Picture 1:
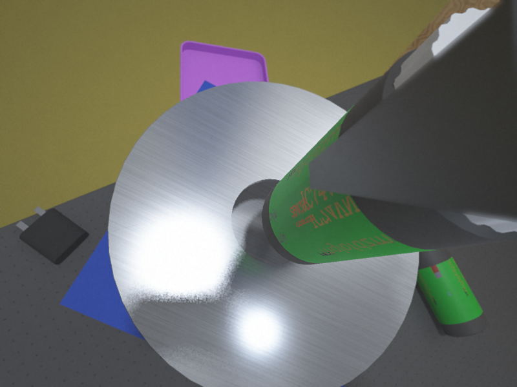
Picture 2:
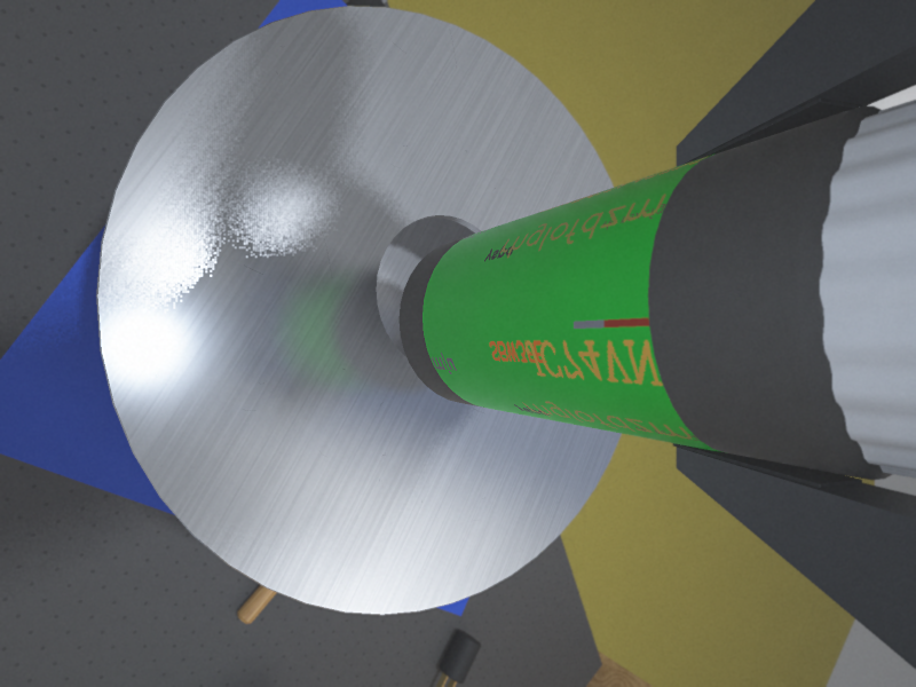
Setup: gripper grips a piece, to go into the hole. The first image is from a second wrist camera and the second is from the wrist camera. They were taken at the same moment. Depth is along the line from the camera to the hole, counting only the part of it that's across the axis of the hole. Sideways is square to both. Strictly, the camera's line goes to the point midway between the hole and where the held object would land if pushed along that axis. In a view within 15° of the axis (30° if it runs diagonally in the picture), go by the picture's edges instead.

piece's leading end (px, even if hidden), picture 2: (470, 322)
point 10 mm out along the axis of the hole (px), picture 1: (278, 217)
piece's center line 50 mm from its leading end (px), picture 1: (341, 200)
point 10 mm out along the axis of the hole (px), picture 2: (462, 292)
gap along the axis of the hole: 23.7 mm
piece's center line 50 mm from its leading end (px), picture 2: (568, 315)
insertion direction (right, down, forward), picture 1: [-0.24, 0.29, 0.93]
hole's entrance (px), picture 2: (449, 294)
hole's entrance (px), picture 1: (274, 219)
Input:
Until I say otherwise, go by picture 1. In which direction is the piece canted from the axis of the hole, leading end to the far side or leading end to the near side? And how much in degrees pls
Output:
near side, 0.1 degrees
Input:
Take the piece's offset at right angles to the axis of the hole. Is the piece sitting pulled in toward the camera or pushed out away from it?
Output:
Pushed out away from the camera, 9.1 mm.
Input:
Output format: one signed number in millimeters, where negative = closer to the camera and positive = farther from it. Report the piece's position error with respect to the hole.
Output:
9.1
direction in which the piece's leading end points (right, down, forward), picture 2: [-0.53, 0.00, 0.85]
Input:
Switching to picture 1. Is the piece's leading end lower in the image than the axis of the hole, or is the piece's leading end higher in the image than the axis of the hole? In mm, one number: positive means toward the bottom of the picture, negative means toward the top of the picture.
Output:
10.2
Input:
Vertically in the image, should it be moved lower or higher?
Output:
Higher
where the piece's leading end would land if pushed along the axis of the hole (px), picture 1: (291, 226)
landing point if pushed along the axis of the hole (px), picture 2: (437, 324)
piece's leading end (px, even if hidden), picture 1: (303, 219)
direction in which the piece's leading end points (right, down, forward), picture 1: [-0.25, 0.28, 0.93]
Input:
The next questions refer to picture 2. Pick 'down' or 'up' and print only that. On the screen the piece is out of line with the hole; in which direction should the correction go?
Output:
up
